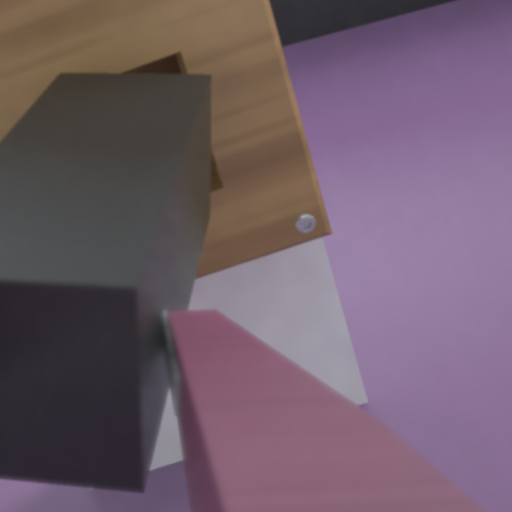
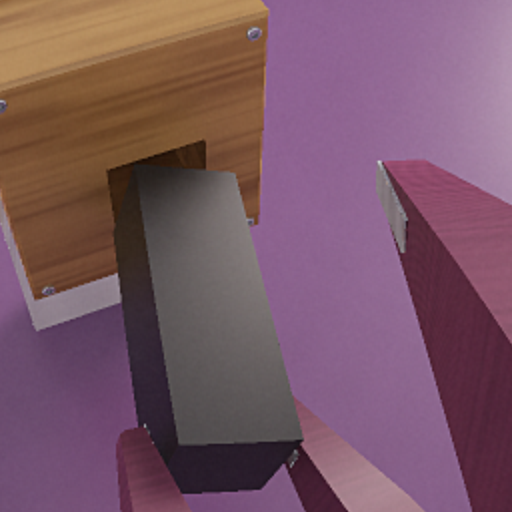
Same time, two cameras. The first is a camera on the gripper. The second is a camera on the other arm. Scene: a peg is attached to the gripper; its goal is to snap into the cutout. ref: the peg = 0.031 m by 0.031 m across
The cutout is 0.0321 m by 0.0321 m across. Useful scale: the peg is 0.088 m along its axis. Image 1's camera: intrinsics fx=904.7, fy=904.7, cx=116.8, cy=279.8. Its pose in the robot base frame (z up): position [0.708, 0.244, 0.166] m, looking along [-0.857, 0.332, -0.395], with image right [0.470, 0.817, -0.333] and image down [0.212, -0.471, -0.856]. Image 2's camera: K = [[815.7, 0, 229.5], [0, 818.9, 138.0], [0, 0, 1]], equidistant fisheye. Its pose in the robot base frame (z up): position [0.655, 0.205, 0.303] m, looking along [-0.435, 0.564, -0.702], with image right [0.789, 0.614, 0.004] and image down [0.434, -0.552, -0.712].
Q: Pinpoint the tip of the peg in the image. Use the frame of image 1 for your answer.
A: (136, 146)
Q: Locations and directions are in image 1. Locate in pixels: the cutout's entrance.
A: (133, 146)
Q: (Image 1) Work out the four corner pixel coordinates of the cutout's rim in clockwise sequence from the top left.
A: (38, 102), (180, 51), (224, 187), (89, 233)
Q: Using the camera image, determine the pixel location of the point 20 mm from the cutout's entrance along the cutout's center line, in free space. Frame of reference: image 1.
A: (138, 173)
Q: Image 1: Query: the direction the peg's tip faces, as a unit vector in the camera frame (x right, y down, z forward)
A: [0.19, -0.48, 0.86]
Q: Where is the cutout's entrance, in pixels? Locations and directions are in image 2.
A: (159, 190)
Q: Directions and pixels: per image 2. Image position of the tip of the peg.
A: (172, 203)
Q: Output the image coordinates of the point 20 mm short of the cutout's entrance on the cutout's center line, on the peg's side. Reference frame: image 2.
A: (183, 235)
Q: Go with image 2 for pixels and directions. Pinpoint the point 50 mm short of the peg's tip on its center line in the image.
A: (198, 342)
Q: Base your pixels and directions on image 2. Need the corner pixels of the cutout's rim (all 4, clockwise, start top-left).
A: (106, 170), (205, 139), (207, 207), (116, 237)
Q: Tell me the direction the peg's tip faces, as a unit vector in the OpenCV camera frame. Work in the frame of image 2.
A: [-0.18, -0.69, 0.70]
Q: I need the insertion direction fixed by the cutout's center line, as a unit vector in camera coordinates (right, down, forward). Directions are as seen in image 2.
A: [-0.41, -0.64, 0.65]
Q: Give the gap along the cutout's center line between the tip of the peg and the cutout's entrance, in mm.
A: 8.5 mm
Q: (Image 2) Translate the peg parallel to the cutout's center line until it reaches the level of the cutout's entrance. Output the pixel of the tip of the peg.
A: (162, 184)
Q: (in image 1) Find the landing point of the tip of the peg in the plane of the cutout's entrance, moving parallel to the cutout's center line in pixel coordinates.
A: (134, 135)
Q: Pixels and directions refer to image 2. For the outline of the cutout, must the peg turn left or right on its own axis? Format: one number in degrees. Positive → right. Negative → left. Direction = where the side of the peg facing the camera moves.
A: -17
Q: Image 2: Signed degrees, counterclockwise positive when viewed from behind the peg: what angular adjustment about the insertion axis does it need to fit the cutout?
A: +17
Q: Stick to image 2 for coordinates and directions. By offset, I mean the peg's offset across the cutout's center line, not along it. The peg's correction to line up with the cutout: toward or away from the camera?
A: Away
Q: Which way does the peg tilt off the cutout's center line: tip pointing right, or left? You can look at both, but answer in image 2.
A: right
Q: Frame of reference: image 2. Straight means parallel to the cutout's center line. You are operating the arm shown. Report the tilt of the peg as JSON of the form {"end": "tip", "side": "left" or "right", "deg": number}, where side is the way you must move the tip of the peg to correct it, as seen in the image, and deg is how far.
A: {"end": "tip", "side": "left", "deg": 13}
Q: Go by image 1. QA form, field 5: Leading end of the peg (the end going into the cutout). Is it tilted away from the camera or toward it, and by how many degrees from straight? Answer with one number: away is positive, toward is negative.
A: -2°
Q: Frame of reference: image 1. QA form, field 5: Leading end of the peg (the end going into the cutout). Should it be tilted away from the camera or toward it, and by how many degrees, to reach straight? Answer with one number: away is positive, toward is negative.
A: 2°
